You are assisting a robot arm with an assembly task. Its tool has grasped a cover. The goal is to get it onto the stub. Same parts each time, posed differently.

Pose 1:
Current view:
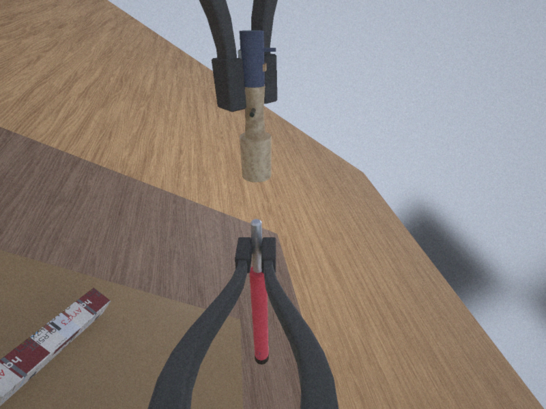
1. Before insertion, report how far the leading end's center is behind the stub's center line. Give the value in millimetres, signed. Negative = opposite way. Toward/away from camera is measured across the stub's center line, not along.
-2.3
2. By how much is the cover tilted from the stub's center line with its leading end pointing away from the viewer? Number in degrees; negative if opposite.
0
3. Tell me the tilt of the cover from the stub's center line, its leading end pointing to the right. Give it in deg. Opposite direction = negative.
0
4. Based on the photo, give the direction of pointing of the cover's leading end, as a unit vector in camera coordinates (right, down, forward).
[0.00, 0.83, 0.55]

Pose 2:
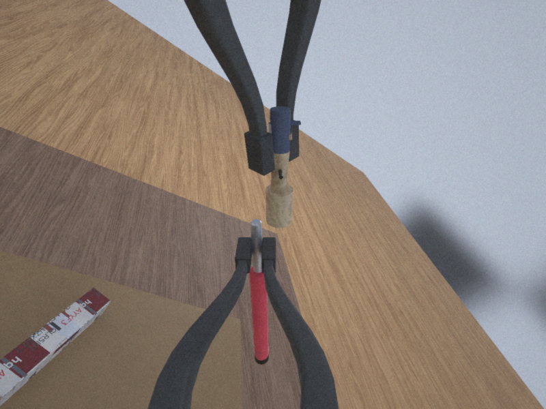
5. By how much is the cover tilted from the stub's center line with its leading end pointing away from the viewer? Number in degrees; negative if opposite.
0
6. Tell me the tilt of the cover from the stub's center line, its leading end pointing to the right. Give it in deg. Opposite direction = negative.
0
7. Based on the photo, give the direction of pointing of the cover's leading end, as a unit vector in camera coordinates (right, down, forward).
[0.00, 0.83, 0.55]

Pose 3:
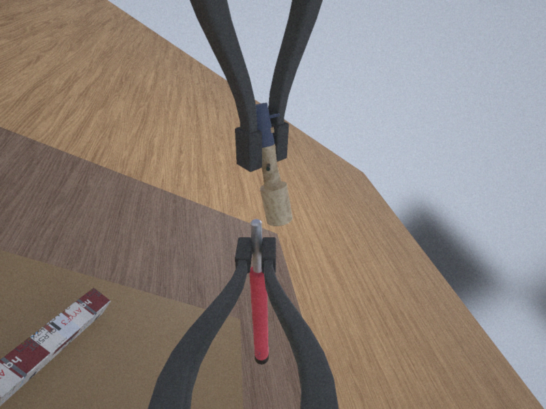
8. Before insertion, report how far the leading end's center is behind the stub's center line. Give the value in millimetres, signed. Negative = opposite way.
-1.6
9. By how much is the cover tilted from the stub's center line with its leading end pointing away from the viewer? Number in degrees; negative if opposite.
-10
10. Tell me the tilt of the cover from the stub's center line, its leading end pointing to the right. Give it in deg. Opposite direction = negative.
10
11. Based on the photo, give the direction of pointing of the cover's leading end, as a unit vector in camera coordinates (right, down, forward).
[0.18, 0.90, 0.40]

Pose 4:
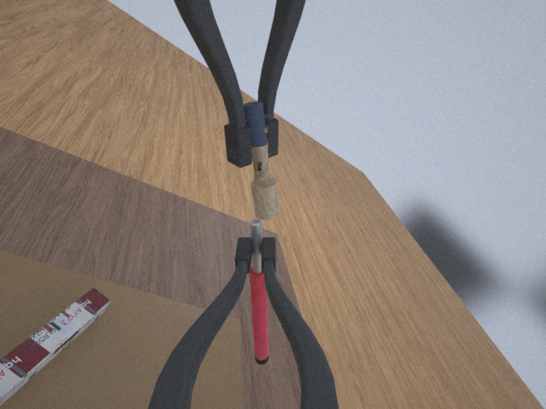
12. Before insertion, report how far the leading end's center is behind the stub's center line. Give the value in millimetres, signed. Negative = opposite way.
4.9
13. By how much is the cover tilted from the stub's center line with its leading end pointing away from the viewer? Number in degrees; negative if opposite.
-1
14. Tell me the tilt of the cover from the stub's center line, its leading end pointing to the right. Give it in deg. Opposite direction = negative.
6
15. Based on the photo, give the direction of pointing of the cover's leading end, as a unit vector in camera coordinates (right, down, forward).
[0.10, 0.84, 0.53]

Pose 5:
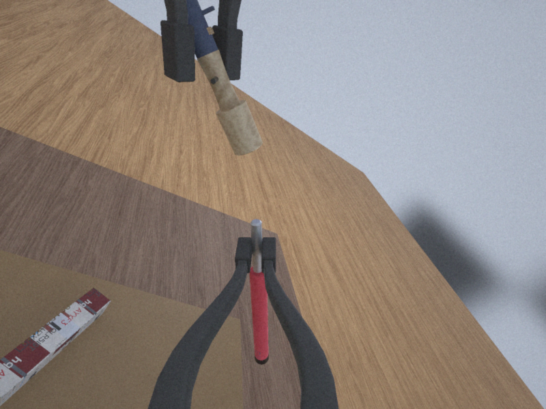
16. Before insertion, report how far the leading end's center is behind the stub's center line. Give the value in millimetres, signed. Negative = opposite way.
-1.0
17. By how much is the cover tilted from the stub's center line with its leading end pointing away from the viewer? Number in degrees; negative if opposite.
-4
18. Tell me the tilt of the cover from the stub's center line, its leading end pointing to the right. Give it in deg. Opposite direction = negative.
20
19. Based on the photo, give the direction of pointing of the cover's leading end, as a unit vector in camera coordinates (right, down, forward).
[0.35, 0.80, 0.49]

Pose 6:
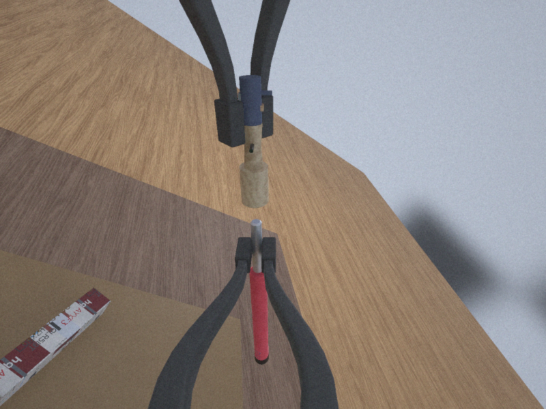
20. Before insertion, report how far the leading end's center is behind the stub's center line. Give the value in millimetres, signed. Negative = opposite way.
0.0
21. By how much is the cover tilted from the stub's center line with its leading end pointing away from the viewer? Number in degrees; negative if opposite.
0
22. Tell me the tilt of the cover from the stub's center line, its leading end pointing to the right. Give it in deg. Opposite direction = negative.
0
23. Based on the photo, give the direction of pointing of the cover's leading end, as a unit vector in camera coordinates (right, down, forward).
[0.00, 0.83, 0.55]

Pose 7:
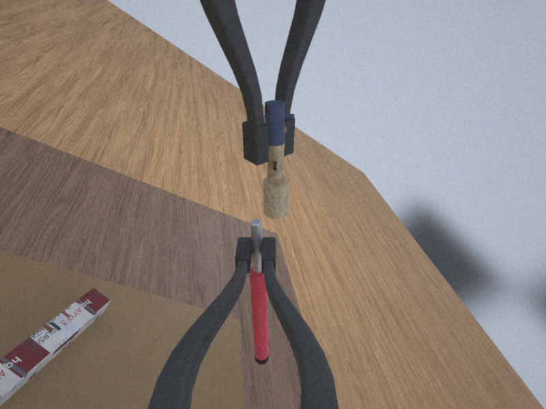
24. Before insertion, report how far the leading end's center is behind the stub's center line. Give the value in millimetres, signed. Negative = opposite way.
5.4
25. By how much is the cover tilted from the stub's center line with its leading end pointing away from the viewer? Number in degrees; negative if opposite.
0
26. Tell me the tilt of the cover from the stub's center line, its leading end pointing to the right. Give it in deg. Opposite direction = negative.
1
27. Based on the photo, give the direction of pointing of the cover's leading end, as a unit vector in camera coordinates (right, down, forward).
[0.02, 0.84, 0.55]
